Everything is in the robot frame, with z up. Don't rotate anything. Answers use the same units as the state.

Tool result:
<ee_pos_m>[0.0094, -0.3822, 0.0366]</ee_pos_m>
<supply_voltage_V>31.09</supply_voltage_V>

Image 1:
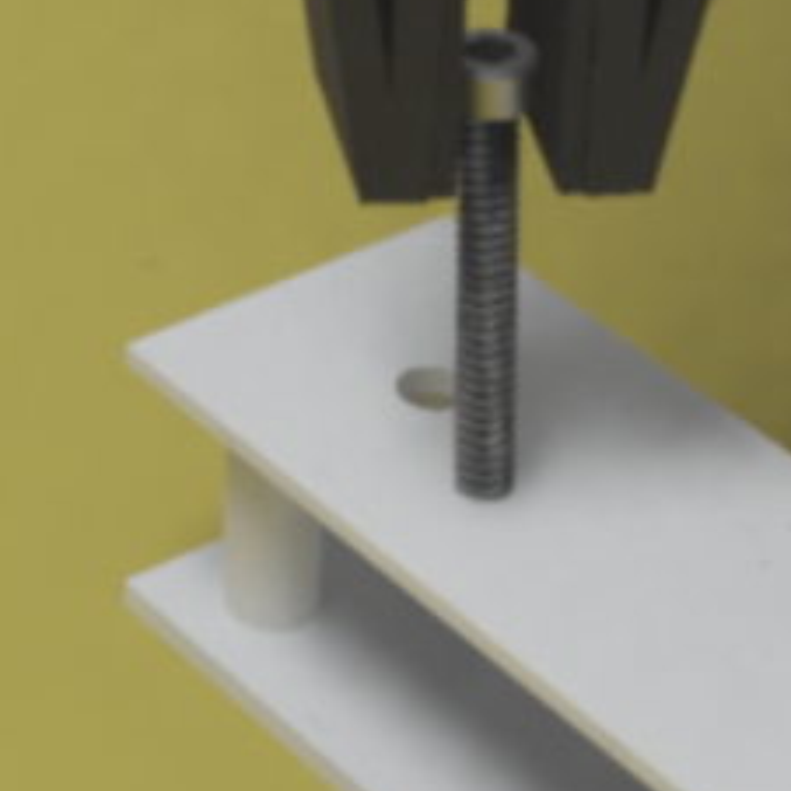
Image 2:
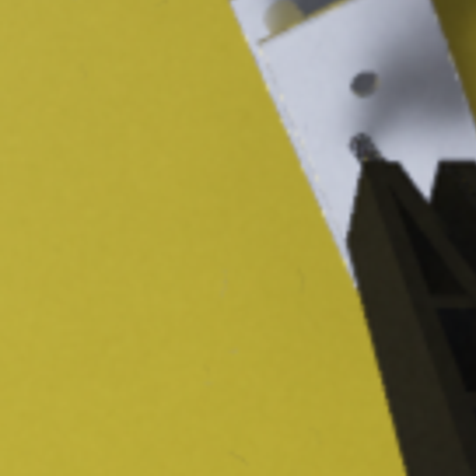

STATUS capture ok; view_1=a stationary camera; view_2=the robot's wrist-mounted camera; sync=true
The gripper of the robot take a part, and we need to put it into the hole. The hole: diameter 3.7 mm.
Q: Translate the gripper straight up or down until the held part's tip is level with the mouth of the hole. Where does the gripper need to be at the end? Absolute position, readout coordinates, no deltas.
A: [0.0094, -0.3822, 0.0364]
